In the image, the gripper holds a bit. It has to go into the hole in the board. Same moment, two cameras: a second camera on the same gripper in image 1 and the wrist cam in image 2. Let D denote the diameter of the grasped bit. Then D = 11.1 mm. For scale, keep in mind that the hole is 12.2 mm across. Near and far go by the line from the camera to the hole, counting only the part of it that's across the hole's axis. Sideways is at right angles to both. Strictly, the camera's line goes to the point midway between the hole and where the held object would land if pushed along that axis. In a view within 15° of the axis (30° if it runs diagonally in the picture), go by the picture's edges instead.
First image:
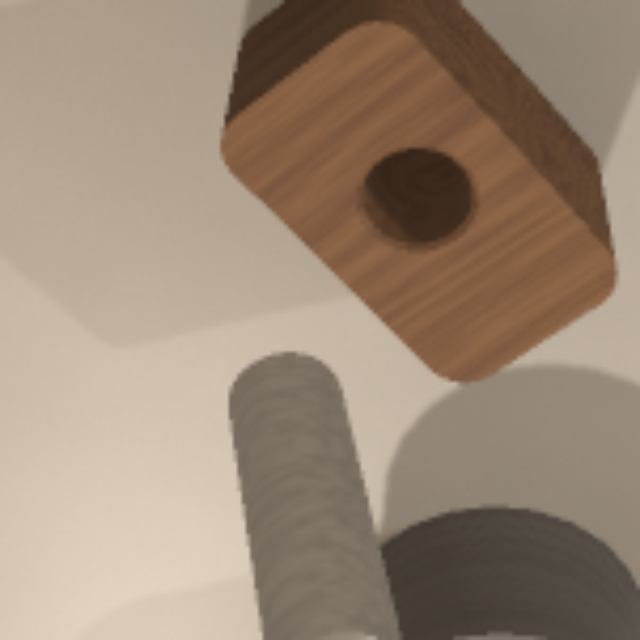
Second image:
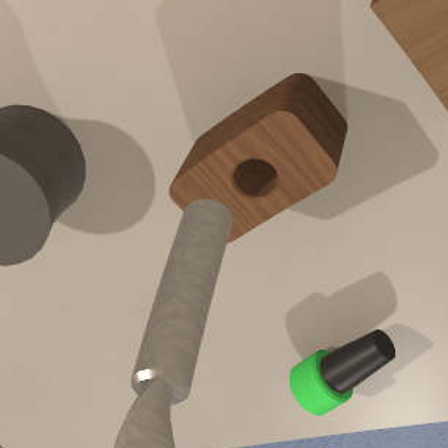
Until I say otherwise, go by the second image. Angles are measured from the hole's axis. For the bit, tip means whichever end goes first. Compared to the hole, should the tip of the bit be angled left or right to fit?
Right.

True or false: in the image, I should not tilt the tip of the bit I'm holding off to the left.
True

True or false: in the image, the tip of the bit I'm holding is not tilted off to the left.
False

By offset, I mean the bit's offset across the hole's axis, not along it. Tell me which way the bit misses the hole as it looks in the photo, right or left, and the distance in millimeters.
Left, 7.0 millimeters

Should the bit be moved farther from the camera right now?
Yes

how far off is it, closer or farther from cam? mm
closer, 11.0 mm

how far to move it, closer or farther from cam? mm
farther, 11.0 mm

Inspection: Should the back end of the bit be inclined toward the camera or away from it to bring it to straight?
The back end should be inclined 7.4° toward the camera.

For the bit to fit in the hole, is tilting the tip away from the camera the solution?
Yes
